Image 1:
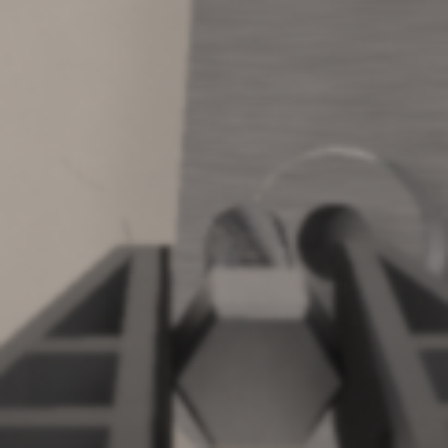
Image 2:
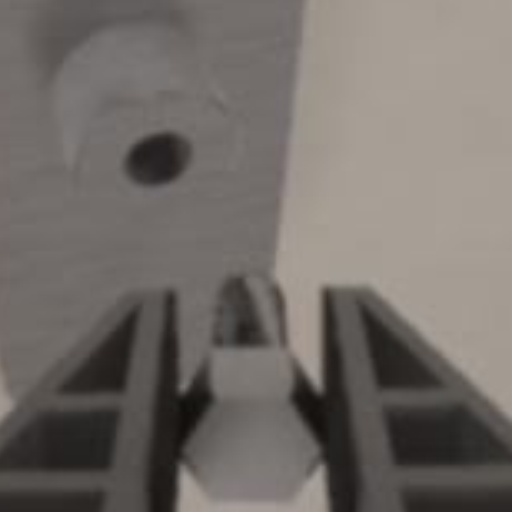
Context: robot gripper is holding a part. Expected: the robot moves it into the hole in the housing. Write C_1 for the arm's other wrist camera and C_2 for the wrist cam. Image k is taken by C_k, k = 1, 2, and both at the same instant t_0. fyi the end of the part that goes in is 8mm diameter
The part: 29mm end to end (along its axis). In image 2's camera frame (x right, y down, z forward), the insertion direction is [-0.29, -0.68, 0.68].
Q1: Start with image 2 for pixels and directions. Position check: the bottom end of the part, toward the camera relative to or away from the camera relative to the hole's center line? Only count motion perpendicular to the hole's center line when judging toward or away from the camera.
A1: away
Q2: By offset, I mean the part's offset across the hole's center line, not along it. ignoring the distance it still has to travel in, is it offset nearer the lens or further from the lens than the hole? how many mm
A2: further from the lens, 1 mm
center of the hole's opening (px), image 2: (158, 160)
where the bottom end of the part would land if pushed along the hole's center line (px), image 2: (188, 154)
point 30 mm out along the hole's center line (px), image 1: (267, 242)
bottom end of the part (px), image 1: (245, 240)
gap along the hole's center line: 24 mm
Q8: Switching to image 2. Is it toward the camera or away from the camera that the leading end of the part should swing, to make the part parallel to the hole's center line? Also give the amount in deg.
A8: toward, 26 deg
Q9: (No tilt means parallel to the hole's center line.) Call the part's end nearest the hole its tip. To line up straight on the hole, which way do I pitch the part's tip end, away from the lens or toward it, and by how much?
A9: Toward the lens, 26°
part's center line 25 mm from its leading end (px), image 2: (251, 428)
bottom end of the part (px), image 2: (248, 300)
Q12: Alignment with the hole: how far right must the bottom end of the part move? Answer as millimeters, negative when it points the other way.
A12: -4
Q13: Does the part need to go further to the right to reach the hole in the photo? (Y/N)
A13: N
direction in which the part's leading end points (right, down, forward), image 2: [0.01, -0.39, 0.92]
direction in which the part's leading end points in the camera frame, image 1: [0.00, -0.27, 0.96]
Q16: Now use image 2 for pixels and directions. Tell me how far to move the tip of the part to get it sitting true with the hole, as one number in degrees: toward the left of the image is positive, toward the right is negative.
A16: 10°
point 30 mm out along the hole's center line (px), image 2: (232, 351)
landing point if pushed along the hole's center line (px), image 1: (300, 240)
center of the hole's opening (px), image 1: (334, 242)
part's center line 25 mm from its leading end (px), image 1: (257, 360)
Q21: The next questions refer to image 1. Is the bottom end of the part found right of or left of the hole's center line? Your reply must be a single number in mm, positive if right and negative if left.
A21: -4
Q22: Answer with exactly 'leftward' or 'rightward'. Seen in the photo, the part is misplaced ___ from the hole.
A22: leftward
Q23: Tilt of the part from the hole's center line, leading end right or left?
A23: left
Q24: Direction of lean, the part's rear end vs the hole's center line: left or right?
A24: right
